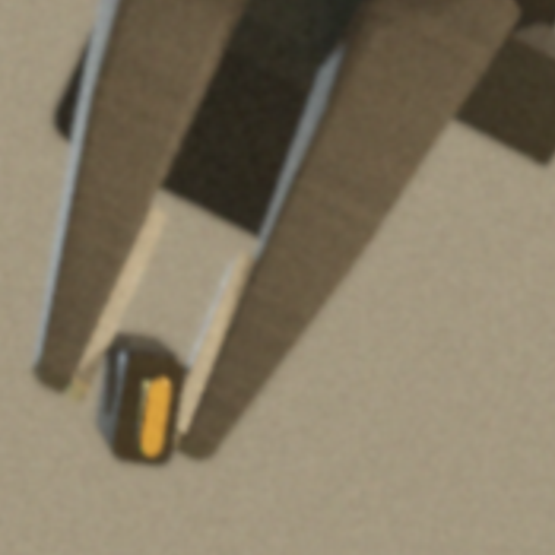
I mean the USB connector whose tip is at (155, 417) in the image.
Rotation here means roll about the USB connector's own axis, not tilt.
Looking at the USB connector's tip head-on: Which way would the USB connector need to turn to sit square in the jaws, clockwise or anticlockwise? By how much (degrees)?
Clockwise, 18°
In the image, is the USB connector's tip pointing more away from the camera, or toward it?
Toward
